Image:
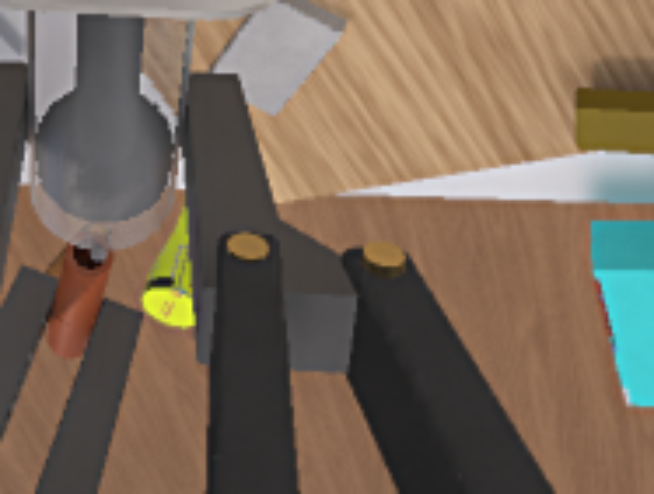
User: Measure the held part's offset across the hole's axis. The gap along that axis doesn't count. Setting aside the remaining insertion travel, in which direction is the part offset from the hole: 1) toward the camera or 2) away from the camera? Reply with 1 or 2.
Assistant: 1

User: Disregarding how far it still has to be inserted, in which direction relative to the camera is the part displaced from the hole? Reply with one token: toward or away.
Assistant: toward

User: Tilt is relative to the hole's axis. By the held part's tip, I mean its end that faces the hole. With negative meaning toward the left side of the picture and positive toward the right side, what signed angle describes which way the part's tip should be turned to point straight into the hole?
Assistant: -6°

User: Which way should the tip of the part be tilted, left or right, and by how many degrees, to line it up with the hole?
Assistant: Left, 6 degrees

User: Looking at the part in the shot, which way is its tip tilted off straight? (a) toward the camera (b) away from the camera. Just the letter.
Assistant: b
